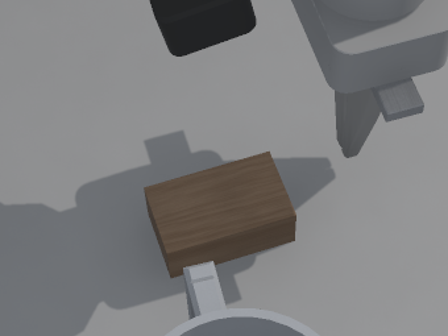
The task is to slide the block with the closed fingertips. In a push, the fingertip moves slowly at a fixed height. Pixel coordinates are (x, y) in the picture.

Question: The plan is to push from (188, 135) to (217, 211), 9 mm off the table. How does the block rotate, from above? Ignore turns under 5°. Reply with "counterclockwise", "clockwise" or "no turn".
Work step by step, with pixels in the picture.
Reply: In the picture, it goes mostly down.
The center of mass is at (220, 214).
The push's line passes through the center of mass.
Pushing down, through the center of mass, slides it with almost no turn.
Answer: no turn
